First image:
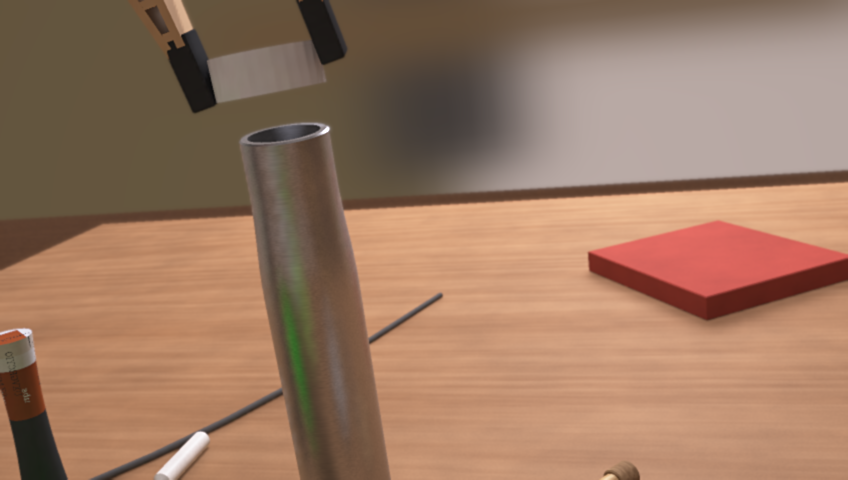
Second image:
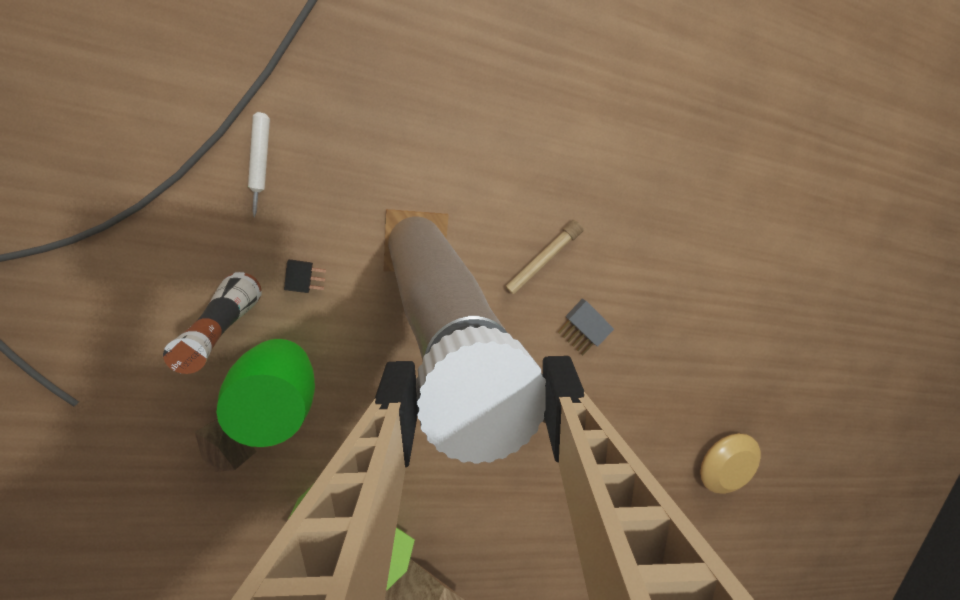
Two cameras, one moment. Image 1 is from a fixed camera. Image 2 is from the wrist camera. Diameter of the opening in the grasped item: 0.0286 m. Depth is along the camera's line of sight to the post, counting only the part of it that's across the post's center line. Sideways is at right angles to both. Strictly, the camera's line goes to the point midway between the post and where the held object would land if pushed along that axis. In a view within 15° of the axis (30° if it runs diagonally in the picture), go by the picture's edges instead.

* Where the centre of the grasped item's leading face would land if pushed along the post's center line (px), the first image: (279, 134)
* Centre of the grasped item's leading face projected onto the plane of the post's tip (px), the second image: (465, 361)
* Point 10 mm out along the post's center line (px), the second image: (477, 375)
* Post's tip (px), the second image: (470, 359)
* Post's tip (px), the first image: (283, 133)

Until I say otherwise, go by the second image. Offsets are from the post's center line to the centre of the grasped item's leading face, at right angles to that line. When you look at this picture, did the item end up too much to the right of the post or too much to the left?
left

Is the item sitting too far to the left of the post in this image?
Yes
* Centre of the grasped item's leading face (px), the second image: (475, 383)

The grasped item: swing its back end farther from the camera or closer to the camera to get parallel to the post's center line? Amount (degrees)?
8° farther
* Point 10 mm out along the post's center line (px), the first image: (278, 101)
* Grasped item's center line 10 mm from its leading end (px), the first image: (264, 59)
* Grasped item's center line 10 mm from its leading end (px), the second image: (482, 399)

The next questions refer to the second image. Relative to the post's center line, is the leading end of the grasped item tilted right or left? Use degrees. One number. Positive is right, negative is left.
+1
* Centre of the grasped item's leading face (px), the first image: (272, 92)
